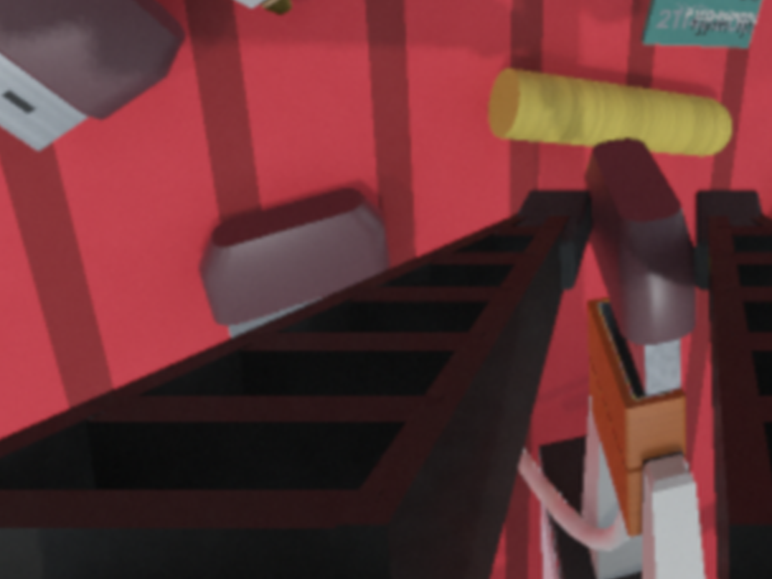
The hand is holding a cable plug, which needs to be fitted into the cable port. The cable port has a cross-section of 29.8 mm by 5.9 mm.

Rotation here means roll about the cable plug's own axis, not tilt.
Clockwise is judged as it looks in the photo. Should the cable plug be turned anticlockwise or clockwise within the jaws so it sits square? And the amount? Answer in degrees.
18 degrees clockwise
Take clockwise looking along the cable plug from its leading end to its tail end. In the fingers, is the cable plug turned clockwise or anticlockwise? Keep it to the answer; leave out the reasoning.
Clockwise
